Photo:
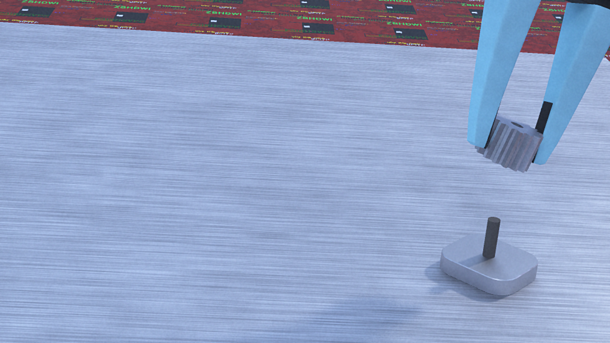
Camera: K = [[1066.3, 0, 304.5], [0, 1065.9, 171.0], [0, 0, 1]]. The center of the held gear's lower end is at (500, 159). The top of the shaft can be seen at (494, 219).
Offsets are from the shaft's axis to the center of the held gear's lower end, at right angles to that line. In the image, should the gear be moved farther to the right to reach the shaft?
Yes
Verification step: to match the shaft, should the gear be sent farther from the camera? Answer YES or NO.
NO
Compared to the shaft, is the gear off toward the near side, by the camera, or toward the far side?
Toward the far side, 3 mm.
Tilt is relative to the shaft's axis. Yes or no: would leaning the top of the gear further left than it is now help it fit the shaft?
yes
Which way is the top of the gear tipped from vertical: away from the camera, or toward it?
away
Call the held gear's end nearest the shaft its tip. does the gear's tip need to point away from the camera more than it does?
yes
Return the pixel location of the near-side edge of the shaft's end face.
(493, 222)
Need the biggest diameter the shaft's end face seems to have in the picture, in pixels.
13 px
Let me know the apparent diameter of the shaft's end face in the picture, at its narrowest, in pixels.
5 px
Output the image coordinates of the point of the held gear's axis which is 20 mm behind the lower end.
(516, 126)
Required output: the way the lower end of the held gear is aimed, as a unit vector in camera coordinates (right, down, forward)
[-0.37, 0.88, 0.30]
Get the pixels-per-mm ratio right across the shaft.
1.8
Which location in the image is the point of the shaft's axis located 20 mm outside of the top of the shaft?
(499, 187)
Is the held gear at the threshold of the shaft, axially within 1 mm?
no
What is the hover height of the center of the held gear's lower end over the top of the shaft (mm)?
36 mm
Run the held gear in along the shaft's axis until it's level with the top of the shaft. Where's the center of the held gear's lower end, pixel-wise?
(491, 217)
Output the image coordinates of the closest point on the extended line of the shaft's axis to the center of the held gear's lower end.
(503, 161)
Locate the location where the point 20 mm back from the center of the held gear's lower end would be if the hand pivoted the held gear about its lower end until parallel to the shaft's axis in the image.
(506, 125)
